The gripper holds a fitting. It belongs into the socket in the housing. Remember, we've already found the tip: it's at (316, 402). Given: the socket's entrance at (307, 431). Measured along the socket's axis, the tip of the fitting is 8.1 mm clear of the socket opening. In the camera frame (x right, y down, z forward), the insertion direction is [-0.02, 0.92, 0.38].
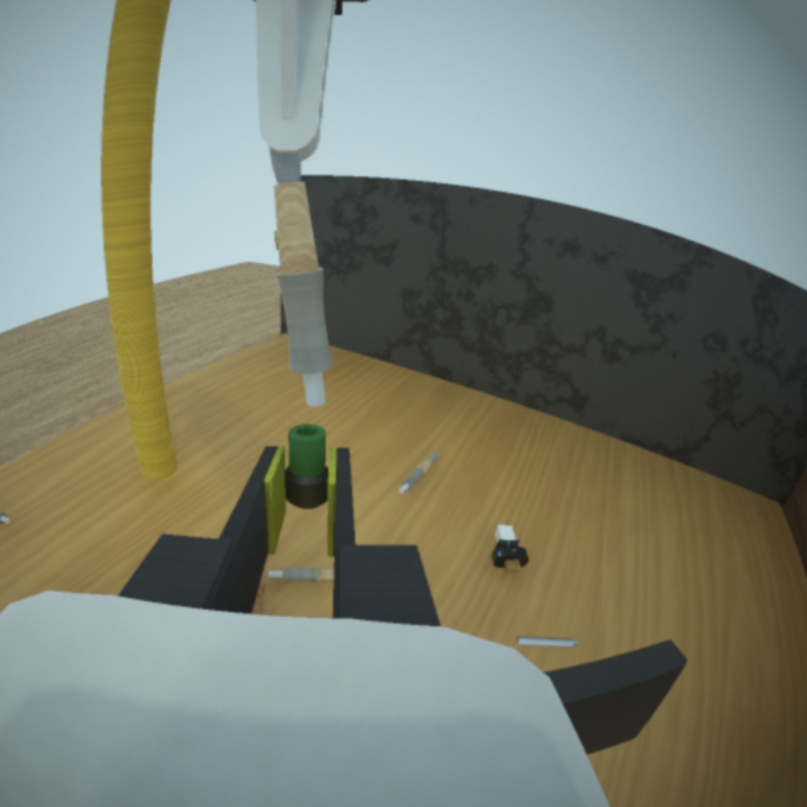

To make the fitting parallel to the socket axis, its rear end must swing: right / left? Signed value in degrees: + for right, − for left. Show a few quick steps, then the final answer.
Tip at (316, 402)
50 mm back along its center line: (293, 223)
If it were straight, that would be at (318, 222)
The difference has a component of 24.9 px left
At about 3.93 px/mm, that's 24.9 / 3.93 = 6.3 mm
Its rear end leans asin(6.3 / 50) = 7° that way, so its tip points right
Answer: +7
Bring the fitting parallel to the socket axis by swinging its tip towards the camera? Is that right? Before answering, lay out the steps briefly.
If it were straight, the fitting would be seen about 68° from end-on
It's seen about 65° from end-on
Its rear end leans 68 - 65 = 3° towards the camera, so its tip points away from the camera
Answer: yes
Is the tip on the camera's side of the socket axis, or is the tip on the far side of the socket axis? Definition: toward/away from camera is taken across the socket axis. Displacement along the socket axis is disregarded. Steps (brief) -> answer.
Tip at (316, 402), socket at (307, 431)
Gap along the axis ≈ 8.1 mm
Pushed straight in, it lands at (315, 428)
Its miss has a component of 2.9 px away from the camera
Scale that way ≈ 1.47 px/mm
Offset = 2.9 / 1.47 = 2.0 mm
Answer: far side
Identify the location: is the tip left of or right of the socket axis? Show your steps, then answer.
Tip at (316, 402), socket at (307, 431)
Gap along the axis ≈ 8.1 mm
Pushed straight in, it lands at (315, 428)
Its miss has a component of 8.7 px right
Scale that way ≈ 3.44 px/mm
Offset = 8.7 / 3.44 = 2.5 mm
Answer: right
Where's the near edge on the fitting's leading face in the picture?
(316, 406)
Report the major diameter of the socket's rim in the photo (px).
21
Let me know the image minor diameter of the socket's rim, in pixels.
9
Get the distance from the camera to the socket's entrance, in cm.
12.2 cm
